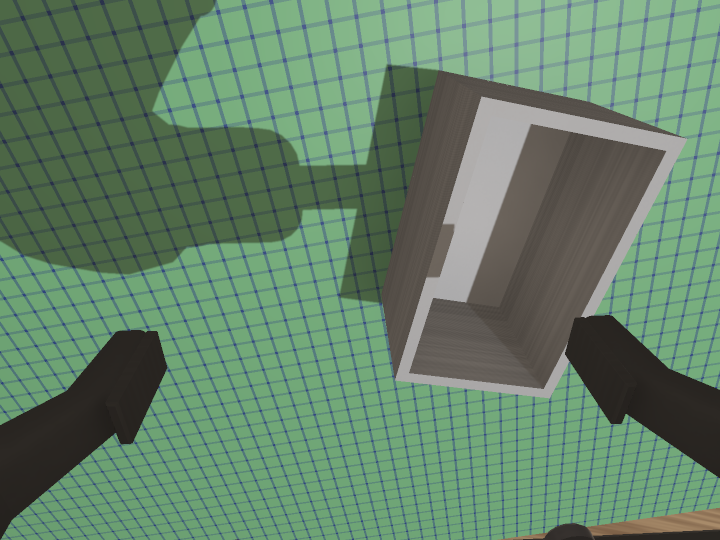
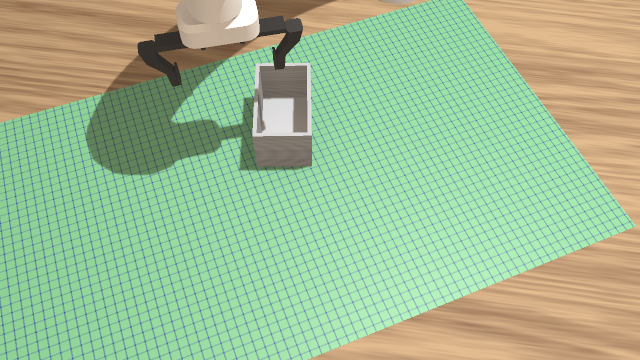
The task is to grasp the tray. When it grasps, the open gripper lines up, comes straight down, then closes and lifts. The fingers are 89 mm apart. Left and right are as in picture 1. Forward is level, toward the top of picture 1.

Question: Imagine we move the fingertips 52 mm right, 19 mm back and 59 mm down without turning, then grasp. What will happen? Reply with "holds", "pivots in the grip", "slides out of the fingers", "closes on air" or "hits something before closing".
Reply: holds

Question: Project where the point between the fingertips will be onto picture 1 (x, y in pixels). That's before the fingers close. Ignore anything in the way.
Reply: [505, 276]

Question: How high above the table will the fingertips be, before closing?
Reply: 36 mm
